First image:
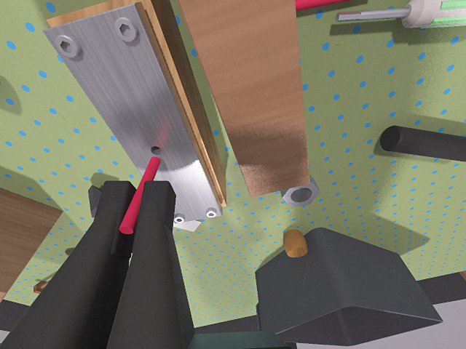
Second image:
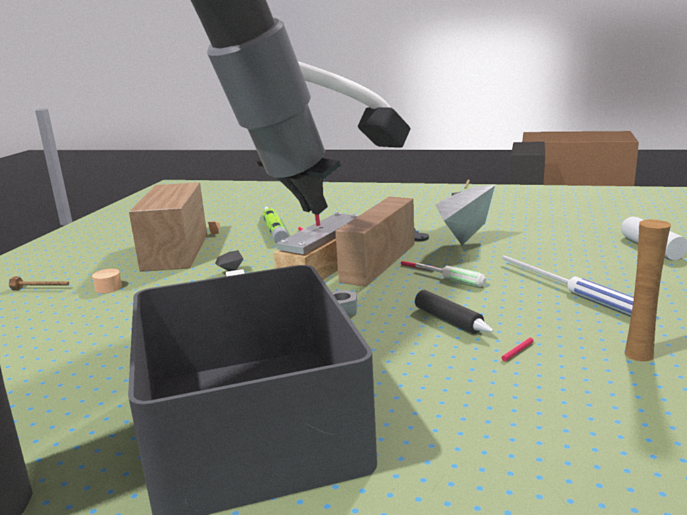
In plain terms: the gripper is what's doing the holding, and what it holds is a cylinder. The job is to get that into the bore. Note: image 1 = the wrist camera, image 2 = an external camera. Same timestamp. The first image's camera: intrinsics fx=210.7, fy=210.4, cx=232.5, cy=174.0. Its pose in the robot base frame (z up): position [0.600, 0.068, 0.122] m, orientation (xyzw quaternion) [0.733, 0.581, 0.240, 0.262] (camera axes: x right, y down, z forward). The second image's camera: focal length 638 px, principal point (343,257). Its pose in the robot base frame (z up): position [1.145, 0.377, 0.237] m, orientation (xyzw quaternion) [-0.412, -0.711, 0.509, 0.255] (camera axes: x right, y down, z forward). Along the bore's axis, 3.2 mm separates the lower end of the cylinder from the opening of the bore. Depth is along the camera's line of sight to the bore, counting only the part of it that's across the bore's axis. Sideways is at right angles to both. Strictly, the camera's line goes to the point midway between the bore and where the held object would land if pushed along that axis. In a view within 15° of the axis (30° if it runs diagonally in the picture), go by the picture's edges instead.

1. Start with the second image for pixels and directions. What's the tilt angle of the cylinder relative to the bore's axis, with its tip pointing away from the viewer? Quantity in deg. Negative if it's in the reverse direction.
-0.9
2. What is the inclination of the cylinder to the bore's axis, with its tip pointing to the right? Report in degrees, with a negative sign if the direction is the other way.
+3.0
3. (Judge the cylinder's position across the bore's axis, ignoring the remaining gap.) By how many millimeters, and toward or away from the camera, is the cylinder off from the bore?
2.0 mm toward the camera.
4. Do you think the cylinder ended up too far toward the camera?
Yes
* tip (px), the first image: (155,160)
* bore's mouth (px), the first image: (156,150)
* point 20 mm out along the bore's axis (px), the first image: (144,180)
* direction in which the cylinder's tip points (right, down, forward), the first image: [0.00, -0.68, 0.73]
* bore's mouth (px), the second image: (321,227)
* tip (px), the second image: (318,225)
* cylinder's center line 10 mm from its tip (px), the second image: (317,215)
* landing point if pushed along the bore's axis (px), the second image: (318,228)
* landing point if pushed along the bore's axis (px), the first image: (157,156)
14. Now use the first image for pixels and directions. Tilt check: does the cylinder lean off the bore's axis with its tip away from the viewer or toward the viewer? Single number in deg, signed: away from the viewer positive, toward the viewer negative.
-2.7
